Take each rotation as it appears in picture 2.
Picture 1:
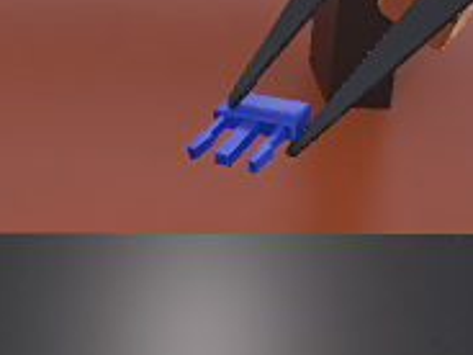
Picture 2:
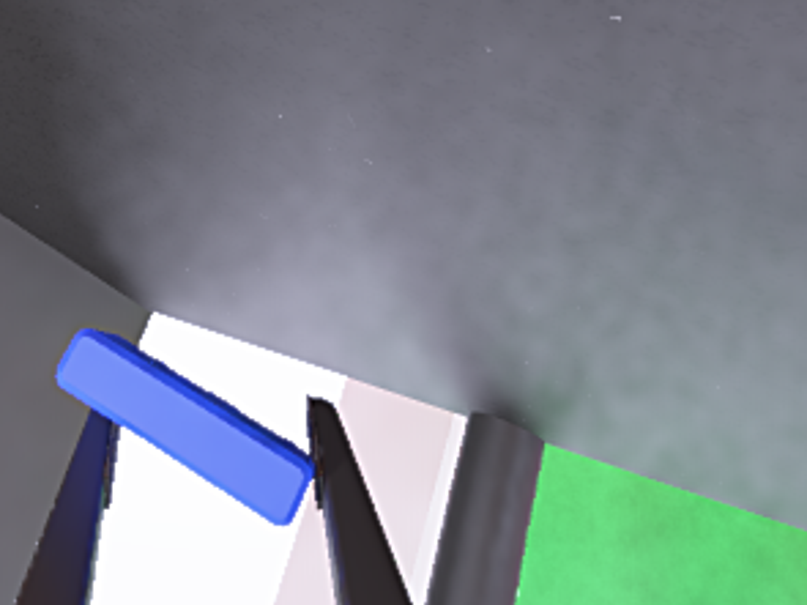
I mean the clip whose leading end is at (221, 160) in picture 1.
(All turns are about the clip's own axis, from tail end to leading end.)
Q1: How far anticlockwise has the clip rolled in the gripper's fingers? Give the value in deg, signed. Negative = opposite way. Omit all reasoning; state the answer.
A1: -29
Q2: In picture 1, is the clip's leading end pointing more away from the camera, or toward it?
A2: Toward
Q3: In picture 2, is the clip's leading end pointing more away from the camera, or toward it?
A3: Away
